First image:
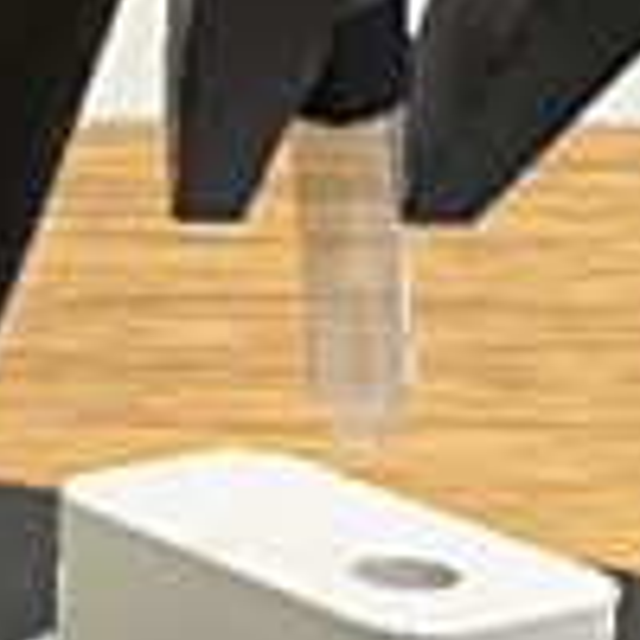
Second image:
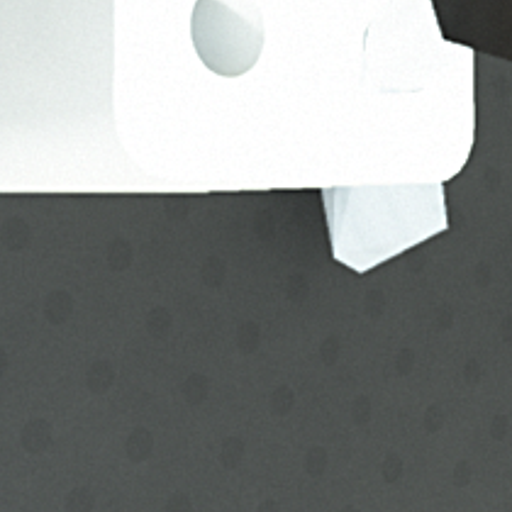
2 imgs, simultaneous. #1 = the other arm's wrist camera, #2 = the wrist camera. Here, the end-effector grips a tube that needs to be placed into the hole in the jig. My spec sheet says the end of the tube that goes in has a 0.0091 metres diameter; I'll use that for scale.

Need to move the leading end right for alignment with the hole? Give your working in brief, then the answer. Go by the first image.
Leading end at (362, 445), hole at (404, 573)
Gap along the axis ≈ 7.5 mm
Pushed straight in, it lands at (356, 525)
Its miss has a component of 51.3 px left
Scale that way ≈ 11.61 px/mm
Offset = 51.3 / 11.61 = 4.4 mm
=> Yes

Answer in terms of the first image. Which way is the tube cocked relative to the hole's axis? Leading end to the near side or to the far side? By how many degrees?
Far side, 26°

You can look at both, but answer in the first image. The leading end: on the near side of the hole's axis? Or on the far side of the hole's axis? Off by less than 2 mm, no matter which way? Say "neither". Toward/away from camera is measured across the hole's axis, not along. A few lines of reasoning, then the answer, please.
The first image: leading end at (362, 445), hole at (404, 573)
The second image: leading end at (368, 87), hole at (228, 29)
Let g be the gap along the axis, d the offset away from the first image's camera, and s the offset to the right in the first image
s ≈ -4.4 mm
In the first image it looks 11.1 mm out along the axis: 0.95 g + 0.3 d = 11.1
In the second image it looks 8.1 mm across the axis (down is positive): 0.82 d + 0.58 s = 8.1
Solving: g = 7.6 mm, d = 13.0 mm
=> Far side
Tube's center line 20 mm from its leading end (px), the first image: (353, 272)
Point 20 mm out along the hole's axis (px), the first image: (422, 349)
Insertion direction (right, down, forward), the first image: [-0.01, 0.96, 0.26]
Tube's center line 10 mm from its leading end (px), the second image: (411, 43)
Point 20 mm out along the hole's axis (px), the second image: (365, 9)
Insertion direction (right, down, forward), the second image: [-0.73, 0.10, 0.68]
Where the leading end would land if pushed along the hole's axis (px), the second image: (319, 92)
